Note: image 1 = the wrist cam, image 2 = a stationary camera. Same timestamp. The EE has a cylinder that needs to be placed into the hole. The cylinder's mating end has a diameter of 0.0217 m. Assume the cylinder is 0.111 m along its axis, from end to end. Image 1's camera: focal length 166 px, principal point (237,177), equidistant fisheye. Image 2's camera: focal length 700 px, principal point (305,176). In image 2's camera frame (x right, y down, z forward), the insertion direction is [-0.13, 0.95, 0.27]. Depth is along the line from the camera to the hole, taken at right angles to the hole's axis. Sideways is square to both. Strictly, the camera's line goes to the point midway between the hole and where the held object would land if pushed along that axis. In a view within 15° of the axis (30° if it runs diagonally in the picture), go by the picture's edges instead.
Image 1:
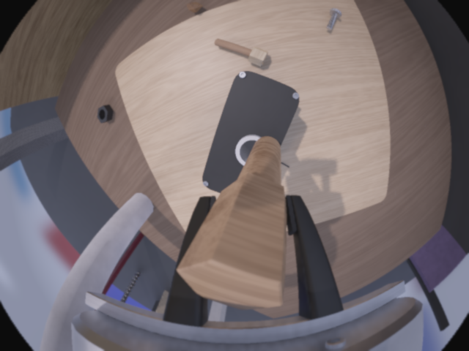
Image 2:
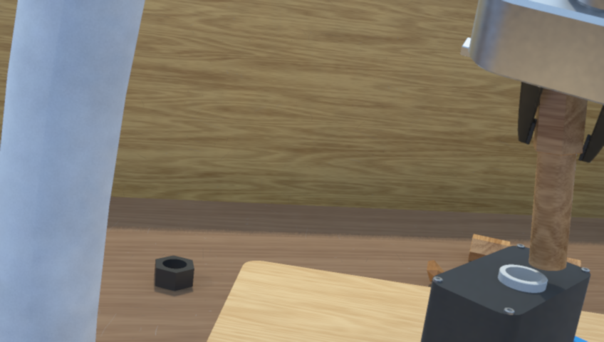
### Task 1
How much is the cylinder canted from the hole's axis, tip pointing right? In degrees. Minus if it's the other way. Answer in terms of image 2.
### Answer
7

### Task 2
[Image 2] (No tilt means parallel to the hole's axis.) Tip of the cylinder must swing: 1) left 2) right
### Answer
1

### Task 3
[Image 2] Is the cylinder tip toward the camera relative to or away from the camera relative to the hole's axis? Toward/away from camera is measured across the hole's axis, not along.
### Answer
Away

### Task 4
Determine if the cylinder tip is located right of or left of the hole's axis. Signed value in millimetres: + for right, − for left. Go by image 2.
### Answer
12
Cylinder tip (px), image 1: (267,149)
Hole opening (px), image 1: (252,152)
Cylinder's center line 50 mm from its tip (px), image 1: (260,179)
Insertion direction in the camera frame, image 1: [0.10, -0.42, 0.90]
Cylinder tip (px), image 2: (547,263)
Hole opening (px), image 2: (523,274)
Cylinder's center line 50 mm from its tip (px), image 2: (554,185)
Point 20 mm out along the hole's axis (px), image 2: (530,243)
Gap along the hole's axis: 8 mm
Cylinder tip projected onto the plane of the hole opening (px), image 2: (544,276)
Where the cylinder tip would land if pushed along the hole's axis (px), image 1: (266,146)

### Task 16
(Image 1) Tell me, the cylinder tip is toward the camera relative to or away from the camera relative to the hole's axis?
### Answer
Toward

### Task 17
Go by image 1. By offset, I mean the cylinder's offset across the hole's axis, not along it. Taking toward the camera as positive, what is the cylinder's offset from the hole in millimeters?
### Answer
4 mm
